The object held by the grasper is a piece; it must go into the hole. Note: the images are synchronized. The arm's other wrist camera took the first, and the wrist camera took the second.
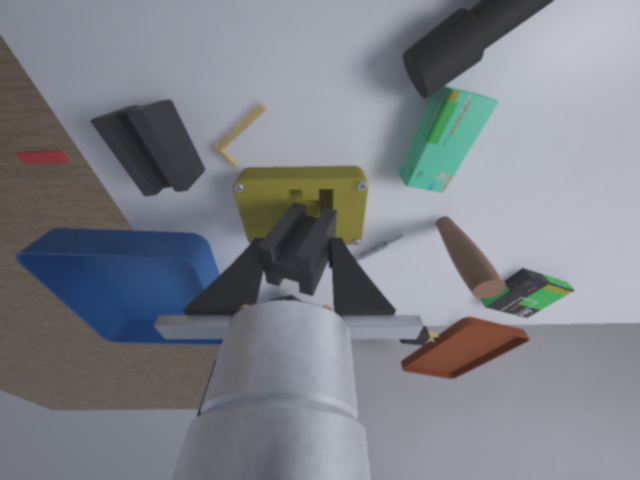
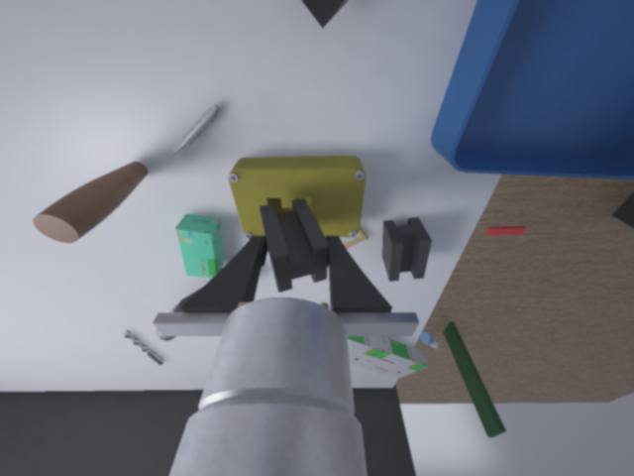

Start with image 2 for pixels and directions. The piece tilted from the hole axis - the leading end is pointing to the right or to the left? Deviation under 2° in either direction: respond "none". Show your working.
Leading end at [283, 218]
50 mm back along its center line: [301, 267]
If it were straight, that would be at [274, 269]
The difference has a component of 26.6 px to the right
At about 1.67 px/mm, that's 26.6 / 1.67 = 15.9 mm
Its rear end leans asin(15.9 / 50) = 19° that way, so its leading end points to the left
So: Left

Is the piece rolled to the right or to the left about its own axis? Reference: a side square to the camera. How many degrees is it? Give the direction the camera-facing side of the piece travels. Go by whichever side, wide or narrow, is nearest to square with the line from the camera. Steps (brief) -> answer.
Across its leading end, its midline runs from [263, 222] to [303, 215]
Square to the camera, that would run from [264, 225] to [302, 212]
So it's rolled about 10° to the right
So: 10° right

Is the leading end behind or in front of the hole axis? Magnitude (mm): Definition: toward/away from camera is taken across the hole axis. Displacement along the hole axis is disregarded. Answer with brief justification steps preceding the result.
Image 2: leading end at [283, 218], hole at [290, 215]
Image 1: leading end at [315, 223], hole at [311, 208]
Let g be the gap along the axis, d the offset away from image 2's camera, and s the offset to the right in image 2
s ≈ -4.8 mm
In image 2 it looks 3.1 mm out along the axis: 0.6 g + 0.8 d + 0.02 s = 3.1
In image 1 it looks 11.3 mm out along the axis: 0.56 g - 0.82 d - 0.12 s = 11.3
Solving: g = 11.9 mm, d = -4.9 mm
So: 4.9 mm in front

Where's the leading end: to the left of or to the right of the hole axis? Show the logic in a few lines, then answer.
Leading end at [283, 218], hole at [290, 215]
Gap along the axis ≈ 11.8 mm
Pushed straight in, it lands at [285, 209]
Its miss has a component of 6.0 px to the left
Scale that way ≈ 1.24 px/mm
Offset = 6.0 / 1.24 = 4.8 mm
So: Left
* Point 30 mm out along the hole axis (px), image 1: [309, 233]
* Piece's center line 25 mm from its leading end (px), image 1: [303, 244]
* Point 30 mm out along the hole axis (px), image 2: [287, 240]
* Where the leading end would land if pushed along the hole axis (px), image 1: [315, 214]
